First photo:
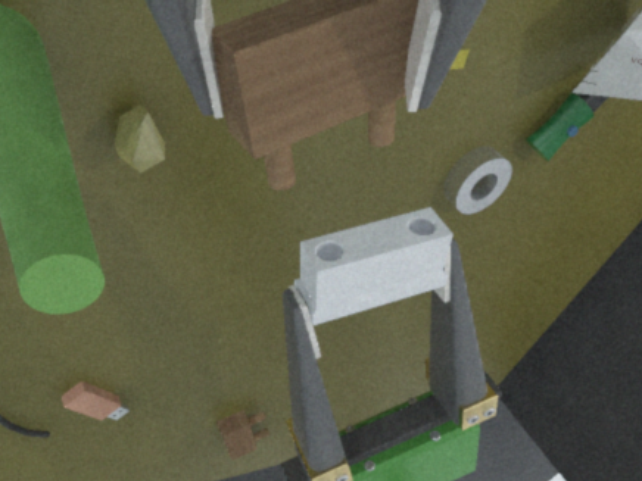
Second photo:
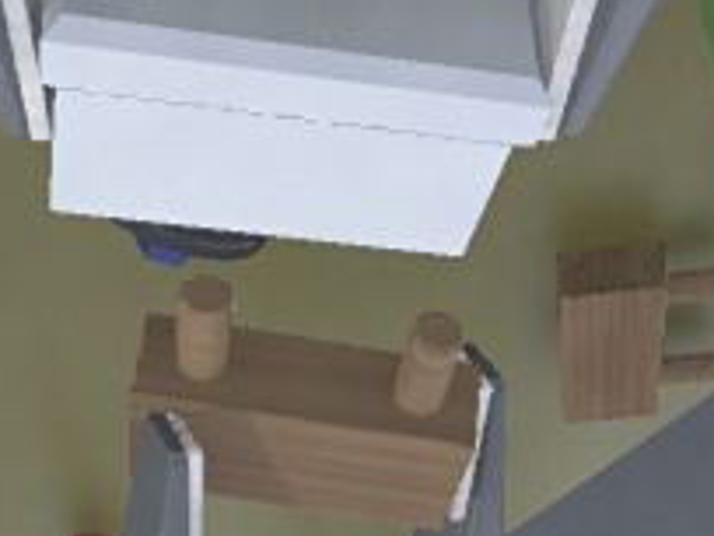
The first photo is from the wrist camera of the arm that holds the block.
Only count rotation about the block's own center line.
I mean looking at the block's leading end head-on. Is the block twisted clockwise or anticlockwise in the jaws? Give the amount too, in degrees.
clockwise, 28.2°

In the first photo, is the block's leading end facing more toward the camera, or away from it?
away
